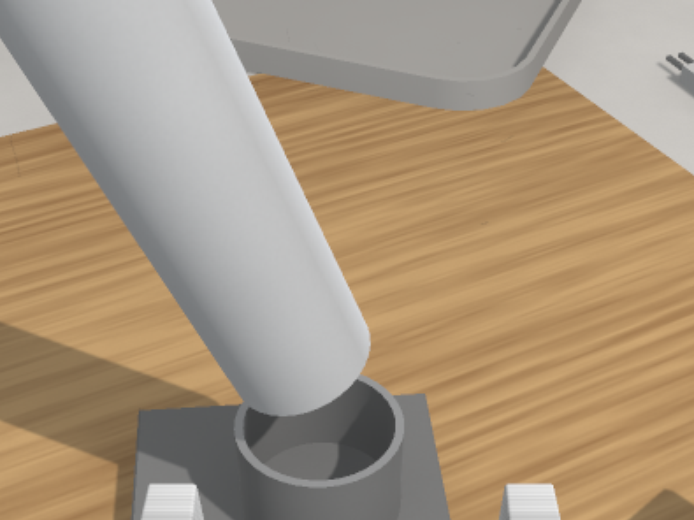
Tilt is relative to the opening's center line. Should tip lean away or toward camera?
toward
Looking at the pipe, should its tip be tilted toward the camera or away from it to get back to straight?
toward
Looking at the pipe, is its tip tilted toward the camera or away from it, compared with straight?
away
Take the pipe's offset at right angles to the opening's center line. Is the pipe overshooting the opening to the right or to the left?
left
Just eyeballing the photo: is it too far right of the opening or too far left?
It's too far left.
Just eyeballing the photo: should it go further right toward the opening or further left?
It should go further right.
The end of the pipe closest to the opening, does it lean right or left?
It leans right.
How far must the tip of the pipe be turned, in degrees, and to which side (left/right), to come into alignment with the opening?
19 degrees, left
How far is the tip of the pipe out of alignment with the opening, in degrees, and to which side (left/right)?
19 degrees, right
